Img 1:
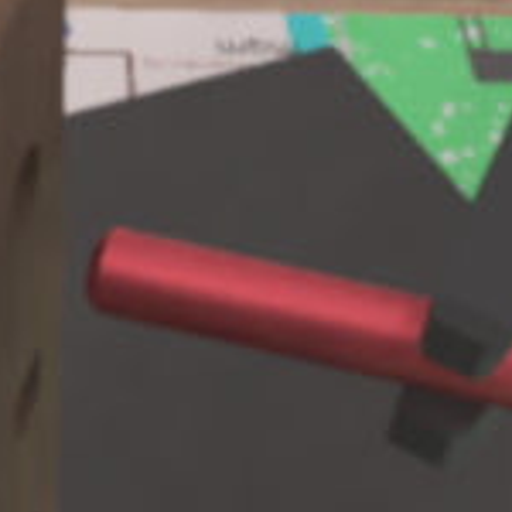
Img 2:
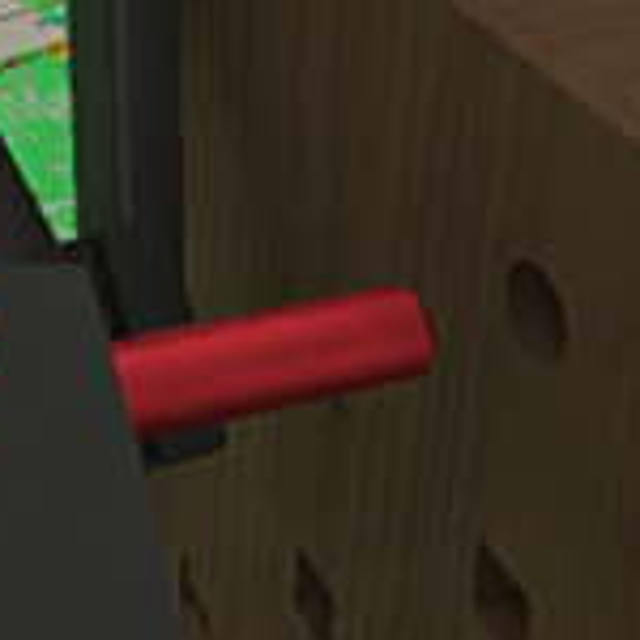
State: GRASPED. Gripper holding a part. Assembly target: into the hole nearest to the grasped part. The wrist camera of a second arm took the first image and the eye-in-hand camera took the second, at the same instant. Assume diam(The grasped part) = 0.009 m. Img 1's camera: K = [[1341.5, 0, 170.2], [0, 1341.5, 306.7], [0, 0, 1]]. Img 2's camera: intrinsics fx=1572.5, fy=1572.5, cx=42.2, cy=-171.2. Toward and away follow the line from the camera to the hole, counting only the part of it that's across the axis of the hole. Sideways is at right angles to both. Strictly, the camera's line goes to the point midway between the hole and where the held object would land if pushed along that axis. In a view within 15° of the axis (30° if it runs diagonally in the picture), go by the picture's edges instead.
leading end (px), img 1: [93, 267]
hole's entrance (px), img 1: [25, 190]
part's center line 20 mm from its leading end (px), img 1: [284, 311]
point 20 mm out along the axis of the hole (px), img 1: [213, 233]
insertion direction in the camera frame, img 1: [-0.97, -0.22, 0.10]
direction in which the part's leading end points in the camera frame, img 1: [-0.97, -0.22, 0.10]
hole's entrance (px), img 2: [535, 313]
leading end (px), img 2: [419, 327]
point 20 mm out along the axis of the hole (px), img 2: [345, 355]
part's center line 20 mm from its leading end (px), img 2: [229, 368]
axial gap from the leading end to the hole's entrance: 9 mm
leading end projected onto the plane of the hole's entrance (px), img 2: [499, 309]
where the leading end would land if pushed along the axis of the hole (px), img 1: [9, 248]
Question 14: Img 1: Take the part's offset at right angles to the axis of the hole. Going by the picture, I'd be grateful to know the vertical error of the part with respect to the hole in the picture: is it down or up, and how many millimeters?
Down, 6 mm
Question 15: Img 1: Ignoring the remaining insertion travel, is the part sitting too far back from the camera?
No.
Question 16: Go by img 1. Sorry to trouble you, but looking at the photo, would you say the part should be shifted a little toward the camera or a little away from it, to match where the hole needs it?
away
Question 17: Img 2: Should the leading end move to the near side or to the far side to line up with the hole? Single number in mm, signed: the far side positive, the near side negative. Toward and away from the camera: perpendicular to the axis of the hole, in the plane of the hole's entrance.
-6
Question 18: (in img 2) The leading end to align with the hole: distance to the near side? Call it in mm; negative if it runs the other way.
6
